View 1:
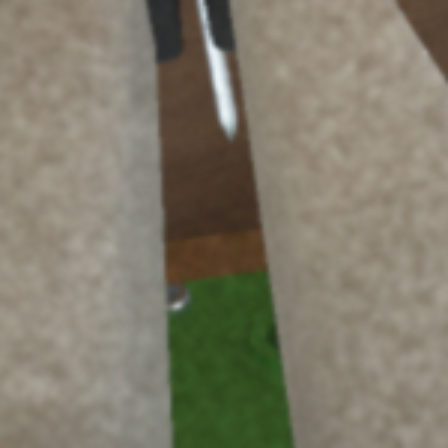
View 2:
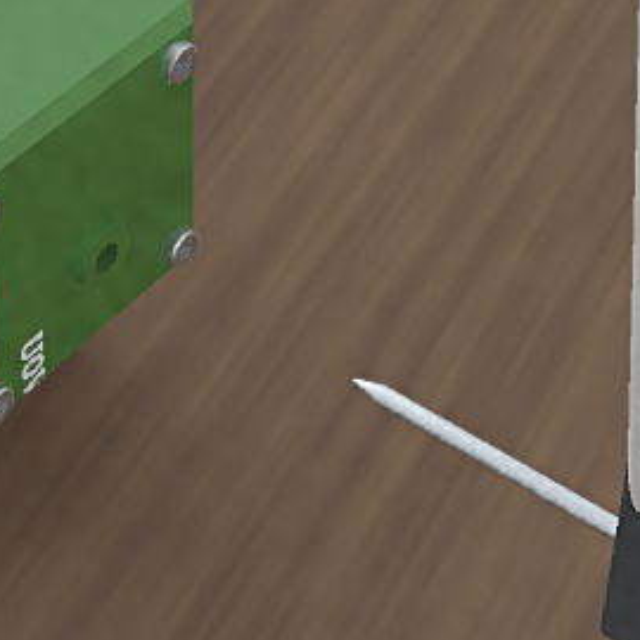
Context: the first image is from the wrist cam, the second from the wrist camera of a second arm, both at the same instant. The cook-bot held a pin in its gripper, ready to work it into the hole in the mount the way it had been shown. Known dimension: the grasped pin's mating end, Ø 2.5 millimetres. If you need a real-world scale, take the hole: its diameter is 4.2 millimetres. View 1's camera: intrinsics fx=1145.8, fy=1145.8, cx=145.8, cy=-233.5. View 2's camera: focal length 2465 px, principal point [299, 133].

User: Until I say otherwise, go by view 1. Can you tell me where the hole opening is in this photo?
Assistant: [280, 335]

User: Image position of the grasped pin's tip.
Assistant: [231, 139]

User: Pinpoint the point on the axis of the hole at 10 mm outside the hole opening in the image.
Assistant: [270, 283]

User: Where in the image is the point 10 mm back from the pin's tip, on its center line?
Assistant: [220, 77]

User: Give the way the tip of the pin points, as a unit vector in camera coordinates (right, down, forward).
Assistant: [0.17, 0.92, 0.36]

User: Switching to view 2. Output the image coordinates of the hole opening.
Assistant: [106, 258]

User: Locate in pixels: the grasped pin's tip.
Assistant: [355, 380]

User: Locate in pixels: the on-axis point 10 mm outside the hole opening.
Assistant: [169, 294]

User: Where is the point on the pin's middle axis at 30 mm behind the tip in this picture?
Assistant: [571, 503]

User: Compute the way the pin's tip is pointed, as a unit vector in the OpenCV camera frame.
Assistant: [-0.79, -0.42, 0.44]

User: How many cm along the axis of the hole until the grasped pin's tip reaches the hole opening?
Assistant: 3.7 cm

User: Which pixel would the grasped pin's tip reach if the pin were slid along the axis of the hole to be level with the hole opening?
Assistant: [115, 243]

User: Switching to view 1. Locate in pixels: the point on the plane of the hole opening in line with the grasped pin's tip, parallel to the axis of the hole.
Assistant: [269, 344]

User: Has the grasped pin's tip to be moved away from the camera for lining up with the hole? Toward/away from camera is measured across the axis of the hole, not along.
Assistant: yes

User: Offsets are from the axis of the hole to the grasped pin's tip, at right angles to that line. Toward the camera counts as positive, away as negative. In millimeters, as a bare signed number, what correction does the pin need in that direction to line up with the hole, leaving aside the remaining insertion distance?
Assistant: -1

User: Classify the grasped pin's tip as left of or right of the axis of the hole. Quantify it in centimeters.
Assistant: left, 0.2 cm

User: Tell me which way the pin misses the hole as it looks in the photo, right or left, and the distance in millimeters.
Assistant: Left, 2 millimeters

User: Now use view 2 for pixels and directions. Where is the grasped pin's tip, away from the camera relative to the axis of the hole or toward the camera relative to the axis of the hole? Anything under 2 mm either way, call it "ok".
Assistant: ok
